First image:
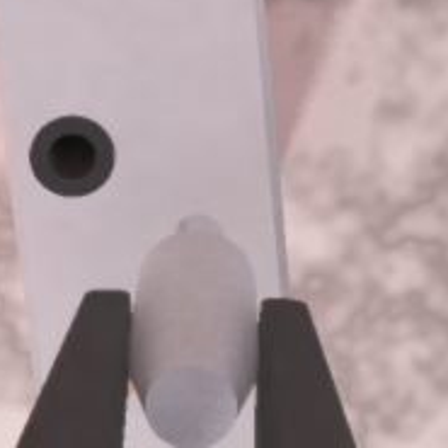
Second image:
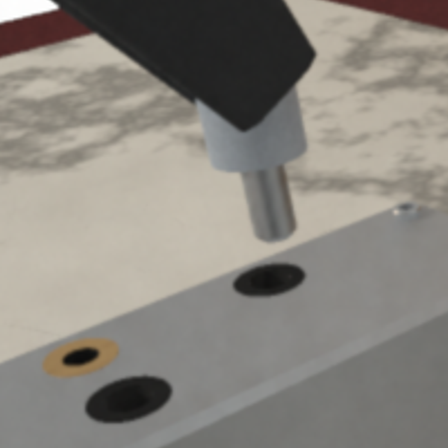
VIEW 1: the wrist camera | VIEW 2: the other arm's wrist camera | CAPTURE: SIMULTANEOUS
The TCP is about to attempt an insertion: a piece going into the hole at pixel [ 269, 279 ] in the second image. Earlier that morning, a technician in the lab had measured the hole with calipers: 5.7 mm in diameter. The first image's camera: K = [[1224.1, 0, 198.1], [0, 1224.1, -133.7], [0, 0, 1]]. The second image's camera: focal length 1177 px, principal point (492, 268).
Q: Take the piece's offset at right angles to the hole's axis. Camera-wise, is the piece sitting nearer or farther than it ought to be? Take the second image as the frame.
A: nearer
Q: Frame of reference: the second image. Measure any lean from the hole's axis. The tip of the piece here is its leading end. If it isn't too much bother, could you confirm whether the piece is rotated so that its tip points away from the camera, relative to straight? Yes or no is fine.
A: No
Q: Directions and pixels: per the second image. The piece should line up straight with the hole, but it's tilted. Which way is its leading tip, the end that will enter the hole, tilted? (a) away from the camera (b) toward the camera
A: b
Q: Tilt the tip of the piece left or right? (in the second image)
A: Left
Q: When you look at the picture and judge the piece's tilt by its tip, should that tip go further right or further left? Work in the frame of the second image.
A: The tip should go further left.
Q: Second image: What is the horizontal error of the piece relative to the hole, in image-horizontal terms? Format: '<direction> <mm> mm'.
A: right 1.9 mm
